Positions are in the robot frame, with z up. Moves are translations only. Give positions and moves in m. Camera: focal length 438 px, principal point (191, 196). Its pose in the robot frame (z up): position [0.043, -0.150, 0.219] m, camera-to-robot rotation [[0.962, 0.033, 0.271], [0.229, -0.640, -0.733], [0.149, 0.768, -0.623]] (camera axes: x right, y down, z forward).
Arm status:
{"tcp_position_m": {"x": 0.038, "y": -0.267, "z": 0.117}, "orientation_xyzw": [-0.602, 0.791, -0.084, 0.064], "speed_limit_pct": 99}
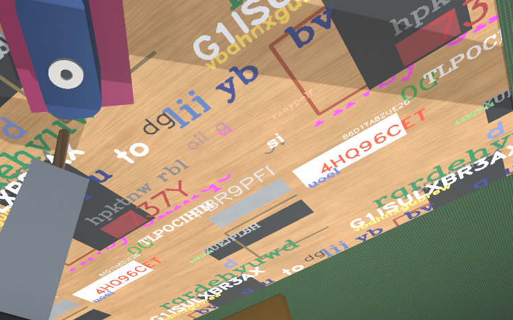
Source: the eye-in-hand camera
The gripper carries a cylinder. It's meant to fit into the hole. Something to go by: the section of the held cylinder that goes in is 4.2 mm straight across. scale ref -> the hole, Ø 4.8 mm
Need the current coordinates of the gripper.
{"x": 0.038, "y": -0.267, "z": 0.117}
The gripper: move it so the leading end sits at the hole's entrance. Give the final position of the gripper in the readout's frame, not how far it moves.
{"x": 0.037, "y": -0.269, "z": 0.079}
